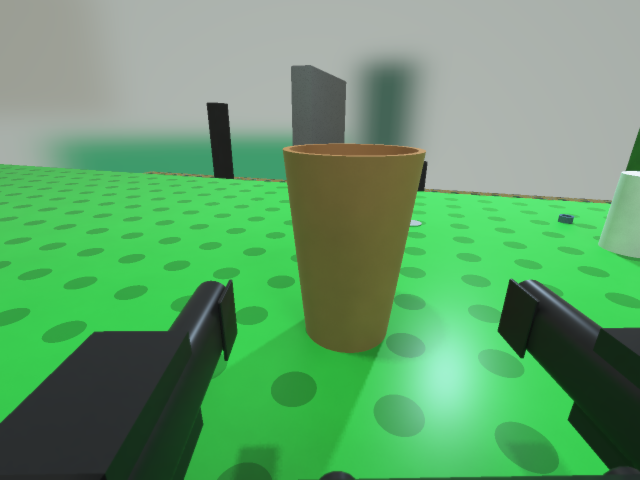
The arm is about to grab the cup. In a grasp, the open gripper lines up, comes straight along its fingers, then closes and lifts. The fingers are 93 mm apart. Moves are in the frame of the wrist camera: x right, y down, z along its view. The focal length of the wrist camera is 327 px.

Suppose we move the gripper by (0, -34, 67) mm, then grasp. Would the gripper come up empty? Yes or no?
No
